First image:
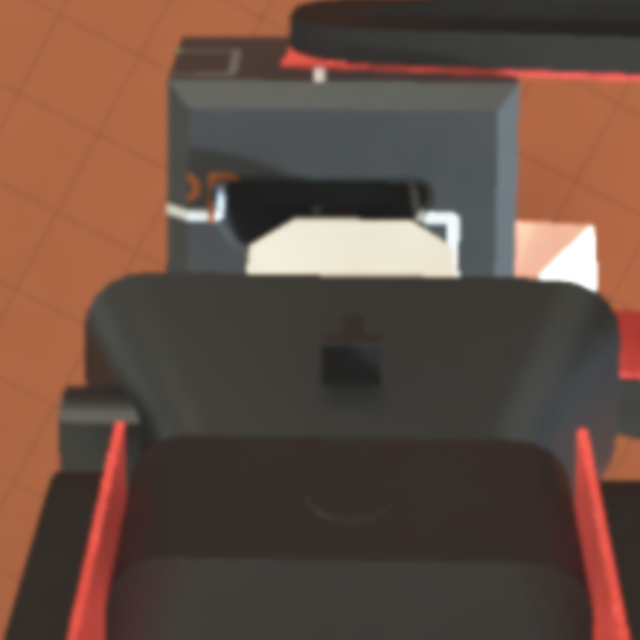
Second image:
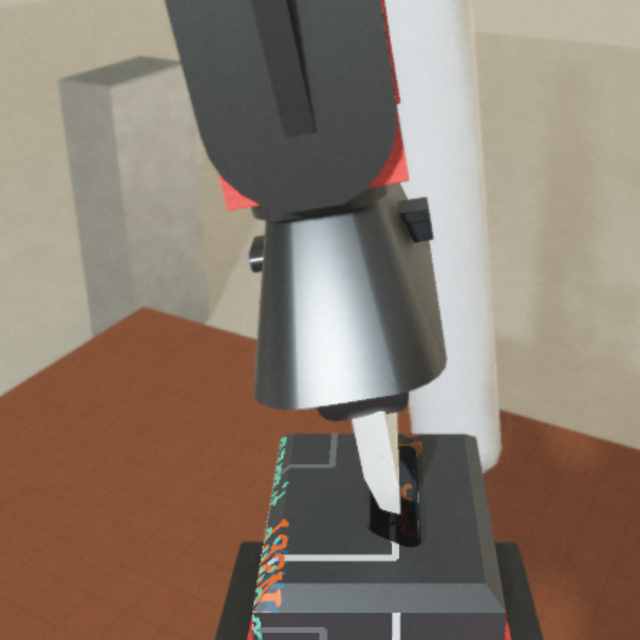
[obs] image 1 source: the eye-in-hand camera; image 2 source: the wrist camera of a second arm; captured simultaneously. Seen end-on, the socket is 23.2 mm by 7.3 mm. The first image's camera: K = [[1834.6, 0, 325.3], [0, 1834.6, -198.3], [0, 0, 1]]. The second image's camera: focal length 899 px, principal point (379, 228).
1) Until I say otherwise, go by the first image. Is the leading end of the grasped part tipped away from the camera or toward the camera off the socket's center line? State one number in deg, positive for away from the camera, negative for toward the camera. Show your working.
Leading end at (352, 232)
50 mm back along its center line: (349, 535)
If it were straight, that would be at (366, 436)
The difference has a component of 103.2 px away from the camera
At about 12.42 px/mm, that's 103.2 / 12.42 = 8.3 mm
Its tail end leans asin(8.3 / 50) = 10° that way, so its leading end points toward the camera
Final answer: -10
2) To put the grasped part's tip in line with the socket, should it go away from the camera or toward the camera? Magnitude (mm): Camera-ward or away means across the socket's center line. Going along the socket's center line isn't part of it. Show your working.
The first image: leading end at (352, 232), socket at (318, 215)
The second image: leading end at (389, 486), socket at (394, 488)
Let g be the gap along the axis, d the offset away from the first image's camera, and s the offset to the right in the first image
s ≈ 3.5 mm
In the first image it looks 1.7 mm out along the axis: 0.3 g + 0.95 d - 0.03 s = 1.7
In the second image it looks 0.3 mm out along the axis: 0.78 g - 0.04 d - 0.62 s = 0.3
Solving: g = 3.2 mm, d = 0.9 mm
Final answer: Toward, 0.9 mm
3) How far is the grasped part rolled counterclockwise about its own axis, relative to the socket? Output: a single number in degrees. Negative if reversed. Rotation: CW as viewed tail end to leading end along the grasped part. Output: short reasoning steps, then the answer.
Across its leading end, its midline runs from (295, 231) to (409, 233)
Matched to the socket, that would run from (295, 231) to (409, 233)
So it's rolled about 0°
Final answer: 0
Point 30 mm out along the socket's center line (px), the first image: (319, 318)
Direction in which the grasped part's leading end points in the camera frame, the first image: [0.02, -0.25, 0.97]
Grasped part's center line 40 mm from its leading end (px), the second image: (338, 229)
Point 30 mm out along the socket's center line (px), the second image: (395, 308)
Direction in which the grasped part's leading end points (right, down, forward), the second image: [0.17, 0.92, 0.35]
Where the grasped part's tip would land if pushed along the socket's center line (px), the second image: (389, 504)
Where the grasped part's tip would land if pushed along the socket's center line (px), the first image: (352, 223)
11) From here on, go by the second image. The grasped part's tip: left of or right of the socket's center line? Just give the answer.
Left
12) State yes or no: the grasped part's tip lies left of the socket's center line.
Yes
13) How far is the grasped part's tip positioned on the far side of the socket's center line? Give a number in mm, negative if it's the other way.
-3.6
